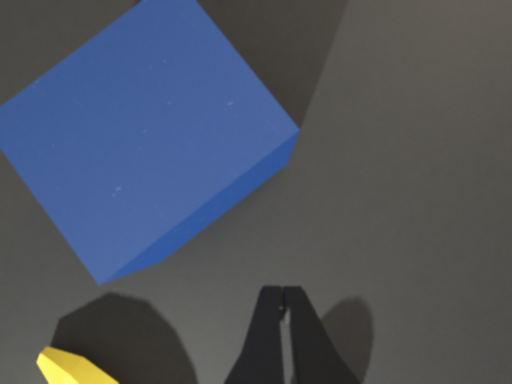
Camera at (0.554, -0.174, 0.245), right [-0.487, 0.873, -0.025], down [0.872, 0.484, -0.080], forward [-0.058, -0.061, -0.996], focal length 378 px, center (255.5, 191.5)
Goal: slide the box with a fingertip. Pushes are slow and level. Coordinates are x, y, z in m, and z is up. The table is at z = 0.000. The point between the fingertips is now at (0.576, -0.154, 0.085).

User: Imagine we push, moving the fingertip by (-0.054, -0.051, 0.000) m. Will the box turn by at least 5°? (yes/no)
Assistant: yes
